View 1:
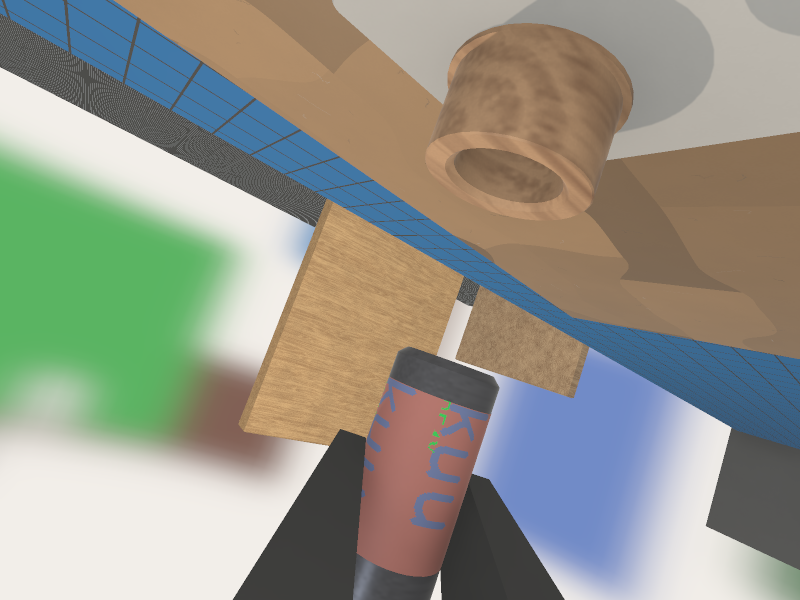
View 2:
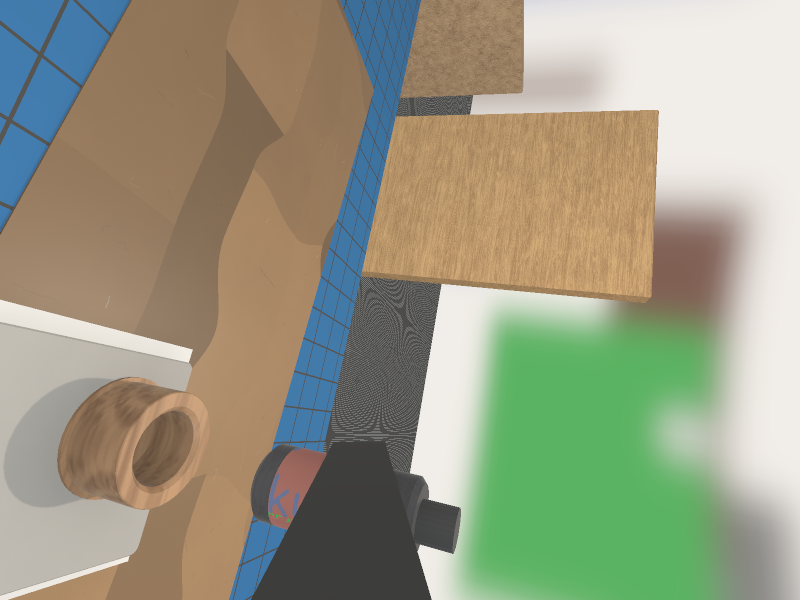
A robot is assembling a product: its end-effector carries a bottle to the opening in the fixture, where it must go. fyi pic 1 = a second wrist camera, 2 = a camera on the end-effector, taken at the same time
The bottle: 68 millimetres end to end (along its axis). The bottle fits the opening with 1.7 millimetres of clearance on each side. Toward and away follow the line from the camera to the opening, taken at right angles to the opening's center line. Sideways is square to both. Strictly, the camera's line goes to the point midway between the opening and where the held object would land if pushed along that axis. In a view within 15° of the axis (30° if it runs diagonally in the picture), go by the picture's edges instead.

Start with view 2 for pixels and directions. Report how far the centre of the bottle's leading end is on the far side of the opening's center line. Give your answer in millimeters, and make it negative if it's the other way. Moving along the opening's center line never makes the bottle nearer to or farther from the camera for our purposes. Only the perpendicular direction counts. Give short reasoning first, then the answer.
View 2: leading end at x=269, y=480, opening at x=169, y=448
View 1: leading end at x=450, y=361, opening at x=504, y=183
Let g be the gap along the axis, d the offset away from view 2's camera, and s the offset downward in view 2
s ≈ 1.6 mm
In view 2 it looks 35.5 mm out along the axis: 0.76 g + 0.65 d = 35.5
In view 1 it looks 1.7 mm across the axis (right is positive): -0.83 d - 0.56 s = 1.7
Solving: g = 49.4 mm, d = -3.1 mm
=> -3.1

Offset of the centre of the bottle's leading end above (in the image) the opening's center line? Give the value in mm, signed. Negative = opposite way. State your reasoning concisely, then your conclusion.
Leading end at x=269, y=480, opening at x=169, y=448
Gap along the axis ≈ 49.5 mm
Pushed straight in, it lands at x=162, y=451
Its miss has a component of 4.5 px toward the bottom of the picture
Scale that way ≈ 2.83 px/mm
Offset = 4.5 / 2.83 = 1.6 mm
=> -1.6
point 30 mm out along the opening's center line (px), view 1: x=468, y=288
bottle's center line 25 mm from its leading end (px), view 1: x=416, y=460
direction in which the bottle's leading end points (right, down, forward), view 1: [0.34, -0.93, 0.11]
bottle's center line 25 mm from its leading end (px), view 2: x=332, y=497
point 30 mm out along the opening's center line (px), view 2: x=231, y=465
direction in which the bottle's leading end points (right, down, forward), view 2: [-0.95, -0.10, 0.30]
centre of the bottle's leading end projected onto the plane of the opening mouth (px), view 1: x=512, y=180
